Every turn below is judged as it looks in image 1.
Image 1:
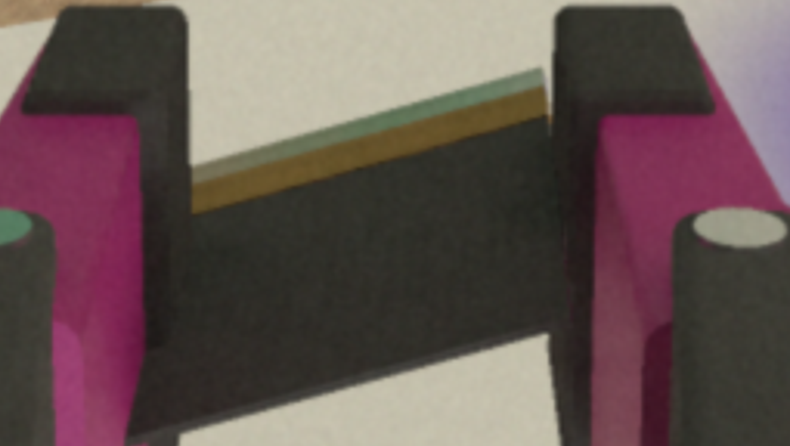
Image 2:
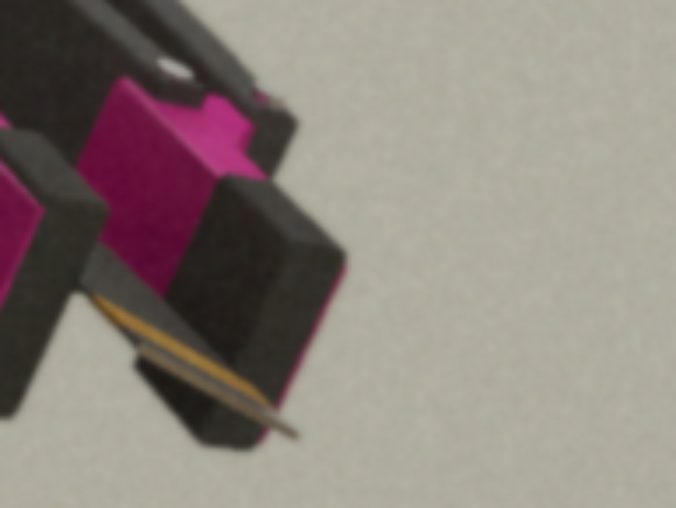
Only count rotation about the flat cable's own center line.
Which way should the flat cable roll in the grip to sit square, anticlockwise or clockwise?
Clockwise
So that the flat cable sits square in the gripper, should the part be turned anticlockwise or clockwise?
Clockwise
